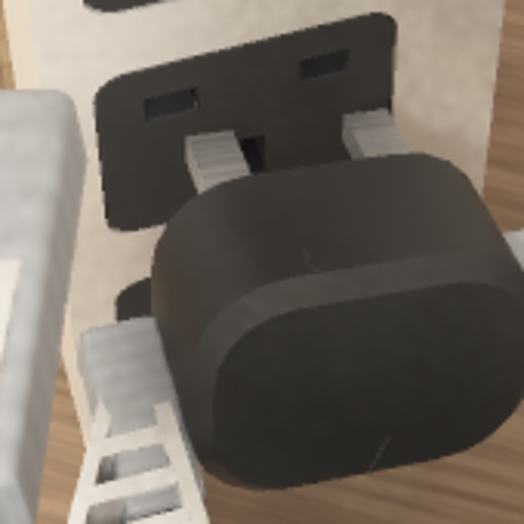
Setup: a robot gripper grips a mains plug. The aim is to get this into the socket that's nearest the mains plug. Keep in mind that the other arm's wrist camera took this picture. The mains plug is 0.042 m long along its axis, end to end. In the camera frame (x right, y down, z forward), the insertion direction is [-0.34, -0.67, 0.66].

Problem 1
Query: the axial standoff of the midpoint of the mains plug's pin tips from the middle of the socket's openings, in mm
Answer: 11.5

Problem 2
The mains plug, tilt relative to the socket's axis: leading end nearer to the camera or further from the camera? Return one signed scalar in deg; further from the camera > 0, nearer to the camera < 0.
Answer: +19.7

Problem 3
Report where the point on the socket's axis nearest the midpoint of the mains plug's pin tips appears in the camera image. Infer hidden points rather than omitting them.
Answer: [273, 190]

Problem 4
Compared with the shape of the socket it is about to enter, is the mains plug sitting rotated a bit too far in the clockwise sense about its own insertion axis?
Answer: Yes

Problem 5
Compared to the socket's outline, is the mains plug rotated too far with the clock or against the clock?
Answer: with

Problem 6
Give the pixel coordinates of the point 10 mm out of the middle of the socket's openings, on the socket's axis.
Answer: [270, 182]

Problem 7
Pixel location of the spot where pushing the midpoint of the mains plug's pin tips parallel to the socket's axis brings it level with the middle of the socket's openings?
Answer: [262, 126]

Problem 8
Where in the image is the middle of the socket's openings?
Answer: [250, 126]

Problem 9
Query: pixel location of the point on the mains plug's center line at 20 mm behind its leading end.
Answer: [324, 276]

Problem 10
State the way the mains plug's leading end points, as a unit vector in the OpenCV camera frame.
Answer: [-0.32, -0.39, 0.86]

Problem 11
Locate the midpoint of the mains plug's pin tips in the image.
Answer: [285, 190]

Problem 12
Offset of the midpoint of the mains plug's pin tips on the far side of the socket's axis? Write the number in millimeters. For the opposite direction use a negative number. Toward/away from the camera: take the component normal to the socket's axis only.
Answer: +1.1
